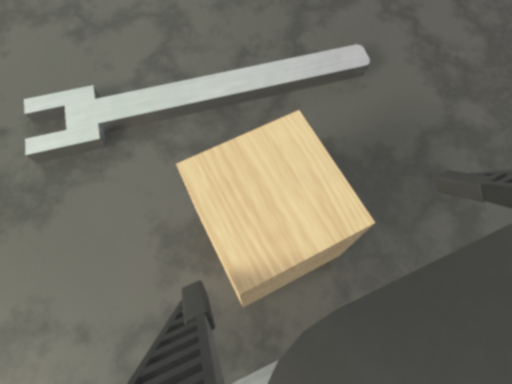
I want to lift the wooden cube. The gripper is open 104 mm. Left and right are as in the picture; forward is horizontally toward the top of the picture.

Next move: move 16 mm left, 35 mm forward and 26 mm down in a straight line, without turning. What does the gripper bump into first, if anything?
Nothing
